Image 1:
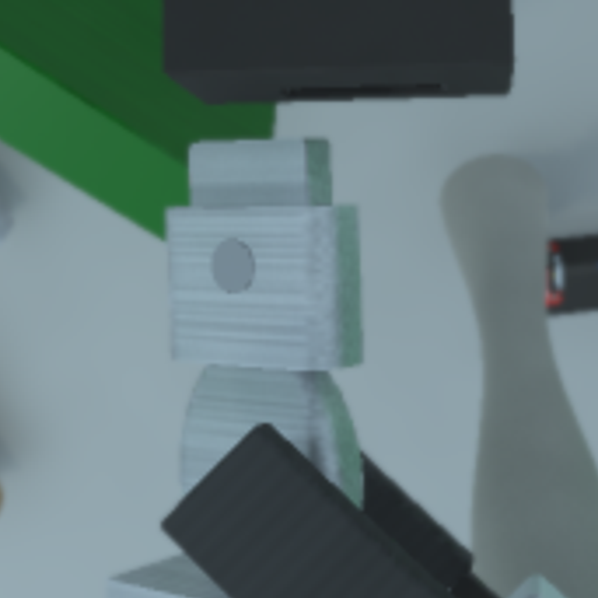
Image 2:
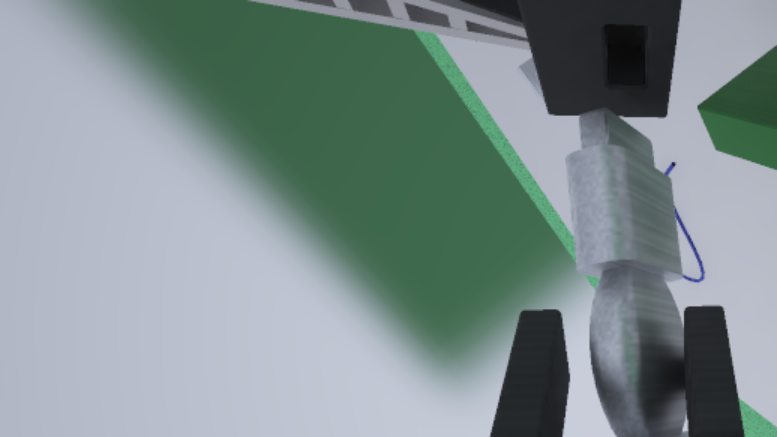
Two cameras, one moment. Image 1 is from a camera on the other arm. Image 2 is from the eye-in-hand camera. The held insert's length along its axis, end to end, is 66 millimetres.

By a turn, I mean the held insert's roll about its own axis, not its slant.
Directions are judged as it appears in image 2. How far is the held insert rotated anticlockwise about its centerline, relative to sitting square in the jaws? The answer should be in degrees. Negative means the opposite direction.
+26

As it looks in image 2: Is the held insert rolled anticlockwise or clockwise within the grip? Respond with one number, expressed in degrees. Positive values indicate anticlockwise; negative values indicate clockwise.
+26
